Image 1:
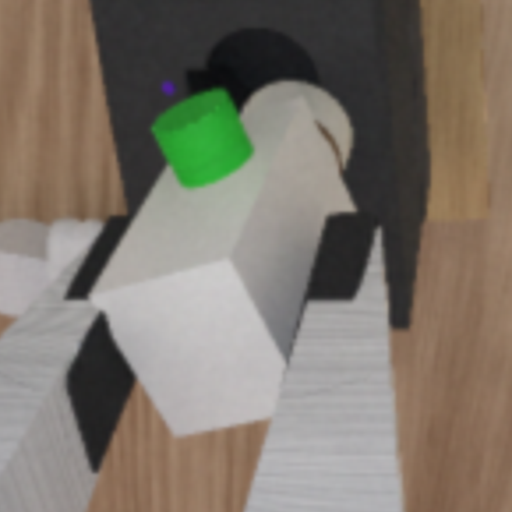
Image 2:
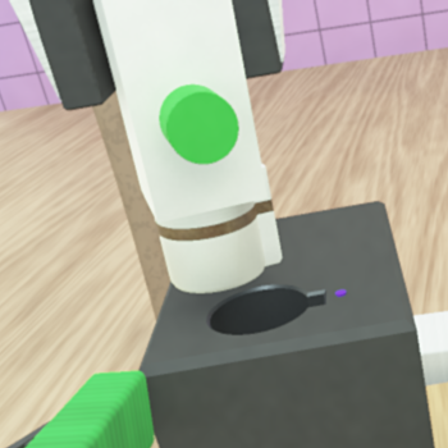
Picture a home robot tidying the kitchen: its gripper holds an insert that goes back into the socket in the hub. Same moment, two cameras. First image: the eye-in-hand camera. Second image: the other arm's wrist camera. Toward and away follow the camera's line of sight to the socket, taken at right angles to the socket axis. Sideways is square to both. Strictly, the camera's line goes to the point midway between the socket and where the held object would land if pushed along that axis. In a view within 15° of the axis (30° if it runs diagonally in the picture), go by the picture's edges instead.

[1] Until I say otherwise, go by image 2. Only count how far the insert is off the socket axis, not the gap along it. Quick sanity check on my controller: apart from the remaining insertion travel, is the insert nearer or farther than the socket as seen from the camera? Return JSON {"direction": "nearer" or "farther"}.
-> {"direction": "farther"}

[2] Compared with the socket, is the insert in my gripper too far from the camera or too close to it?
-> It's too far from the camera.

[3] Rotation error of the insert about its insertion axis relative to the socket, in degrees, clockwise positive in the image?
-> -17

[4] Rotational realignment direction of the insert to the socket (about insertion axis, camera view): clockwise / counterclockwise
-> clockwise

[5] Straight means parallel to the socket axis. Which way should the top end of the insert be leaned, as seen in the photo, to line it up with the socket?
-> Left

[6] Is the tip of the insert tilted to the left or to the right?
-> The tip is tilted to the left.

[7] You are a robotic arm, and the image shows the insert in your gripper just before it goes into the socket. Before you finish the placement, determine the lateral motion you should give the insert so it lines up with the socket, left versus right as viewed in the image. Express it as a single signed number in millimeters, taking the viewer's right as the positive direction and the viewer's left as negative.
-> +5 mm

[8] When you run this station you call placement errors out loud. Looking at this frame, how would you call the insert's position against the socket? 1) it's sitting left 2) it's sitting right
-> 1

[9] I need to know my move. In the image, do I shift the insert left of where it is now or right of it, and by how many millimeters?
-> Right of it, 5 mm
